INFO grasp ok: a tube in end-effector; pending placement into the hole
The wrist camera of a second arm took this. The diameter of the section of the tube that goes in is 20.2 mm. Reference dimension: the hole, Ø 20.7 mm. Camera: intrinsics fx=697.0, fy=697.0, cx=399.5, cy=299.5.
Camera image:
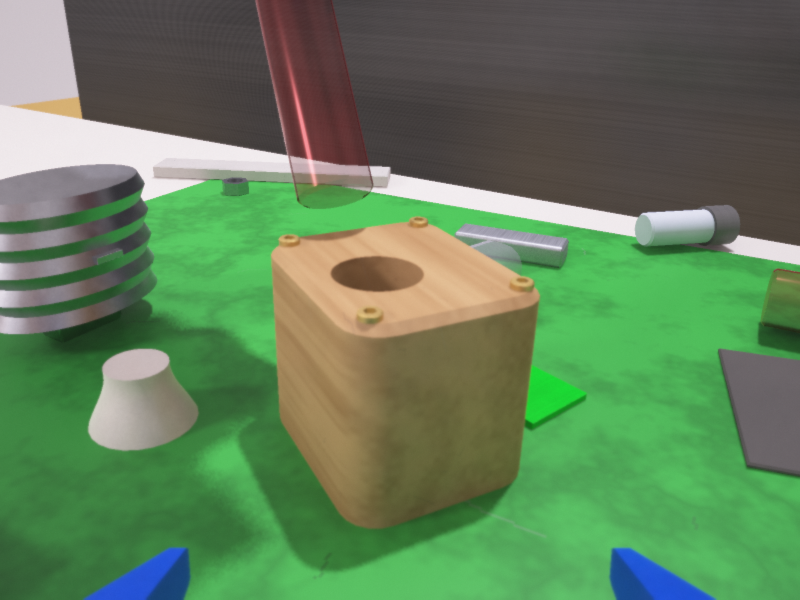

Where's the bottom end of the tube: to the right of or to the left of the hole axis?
left
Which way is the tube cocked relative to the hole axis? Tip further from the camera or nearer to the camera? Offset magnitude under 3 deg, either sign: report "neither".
nearer
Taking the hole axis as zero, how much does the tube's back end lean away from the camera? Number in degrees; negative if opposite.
34
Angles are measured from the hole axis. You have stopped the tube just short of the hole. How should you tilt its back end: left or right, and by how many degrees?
Right, 12°
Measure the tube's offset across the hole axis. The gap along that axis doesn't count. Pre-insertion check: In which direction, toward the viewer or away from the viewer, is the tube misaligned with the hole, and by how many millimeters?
Away from the viewer, 31.9 mm
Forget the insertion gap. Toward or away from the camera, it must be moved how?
Toward the camera
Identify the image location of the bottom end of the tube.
(336, 196)
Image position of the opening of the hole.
(377, 272)
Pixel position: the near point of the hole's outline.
(378, 291)
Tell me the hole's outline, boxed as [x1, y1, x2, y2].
[330, 256, 423, 291]
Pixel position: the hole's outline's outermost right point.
(423, 273)
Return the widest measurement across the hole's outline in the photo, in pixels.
93 px
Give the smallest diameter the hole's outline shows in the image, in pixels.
36 px
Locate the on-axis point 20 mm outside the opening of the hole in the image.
(378, 184)
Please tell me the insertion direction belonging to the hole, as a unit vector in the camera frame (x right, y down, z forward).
[-0.03, 0.91, 0.42]
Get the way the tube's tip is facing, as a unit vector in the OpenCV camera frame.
[0.22, 0.97, -0.14]
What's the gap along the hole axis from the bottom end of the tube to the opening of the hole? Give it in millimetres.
8.0 mm
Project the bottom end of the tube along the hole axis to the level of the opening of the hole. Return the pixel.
(336, 226)
